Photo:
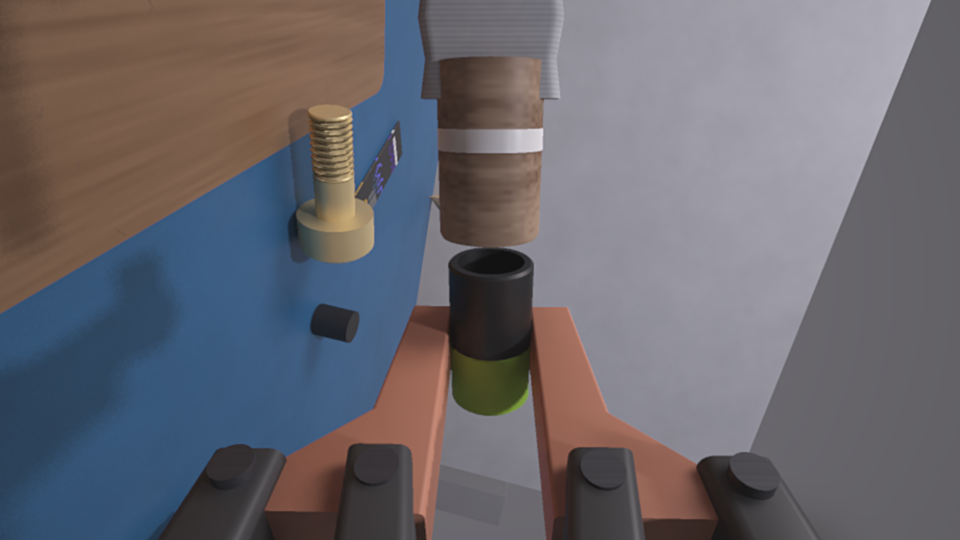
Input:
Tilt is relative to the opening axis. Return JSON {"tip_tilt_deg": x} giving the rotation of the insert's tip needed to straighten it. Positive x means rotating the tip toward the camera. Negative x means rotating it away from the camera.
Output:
{"tip_tilt_deg": -5.7}
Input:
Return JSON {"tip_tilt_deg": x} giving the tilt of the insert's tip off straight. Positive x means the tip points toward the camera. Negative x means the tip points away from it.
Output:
{"tip_tilt_deg": 5.7}
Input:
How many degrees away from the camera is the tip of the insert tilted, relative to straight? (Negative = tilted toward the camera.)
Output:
-5.7°
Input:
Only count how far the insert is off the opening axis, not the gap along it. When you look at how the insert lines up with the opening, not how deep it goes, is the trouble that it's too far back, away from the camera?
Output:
No
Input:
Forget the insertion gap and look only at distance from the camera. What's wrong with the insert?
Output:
Too close to the camera.
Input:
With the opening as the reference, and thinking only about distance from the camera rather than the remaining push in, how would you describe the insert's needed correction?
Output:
Further from the camera
